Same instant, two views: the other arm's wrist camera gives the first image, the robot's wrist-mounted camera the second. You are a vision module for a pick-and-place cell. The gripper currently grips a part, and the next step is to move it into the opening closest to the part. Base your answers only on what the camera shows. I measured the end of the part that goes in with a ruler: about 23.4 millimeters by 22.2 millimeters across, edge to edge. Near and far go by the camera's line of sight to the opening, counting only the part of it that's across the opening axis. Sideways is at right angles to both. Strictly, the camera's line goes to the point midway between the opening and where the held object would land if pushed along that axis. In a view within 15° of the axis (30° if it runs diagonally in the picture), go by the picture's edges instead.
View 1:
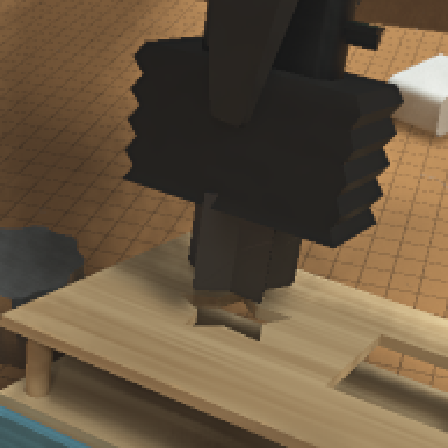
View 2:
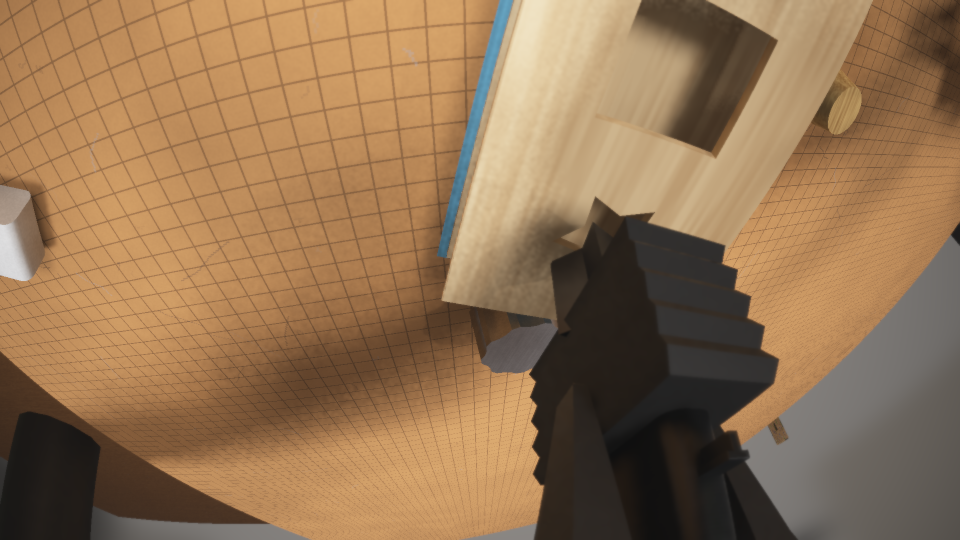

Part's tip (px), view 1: (236, 280)
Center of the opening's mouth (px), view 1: (232, 312)
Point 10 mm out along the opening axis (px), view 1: (238, 269)
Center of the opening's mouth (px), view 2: (607, 239)
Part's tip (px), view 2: (602, 259)
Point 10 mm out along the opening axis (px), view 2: (615, 268)
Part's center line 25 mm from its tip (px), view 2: (624, 350)
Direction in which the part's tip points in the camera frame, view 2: [0.02, -0.70, 0.71]
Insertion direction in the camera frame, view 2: [0.02, -0.70, 0.71]
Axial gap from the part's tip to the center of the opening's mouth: 0.64 cm
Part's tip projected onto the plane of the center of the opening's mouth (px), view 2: (598, 240)
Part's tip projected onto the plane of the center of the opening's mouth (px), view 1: (232, 308)
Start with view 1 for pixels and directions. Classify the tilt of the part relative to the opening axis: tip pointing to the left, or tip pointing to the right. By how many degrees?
0°
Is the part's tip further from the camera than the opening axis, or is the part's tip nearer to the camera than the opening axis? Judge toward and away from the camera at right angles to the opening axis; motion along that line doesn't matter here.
Further
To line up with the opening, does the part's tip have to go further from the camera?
No
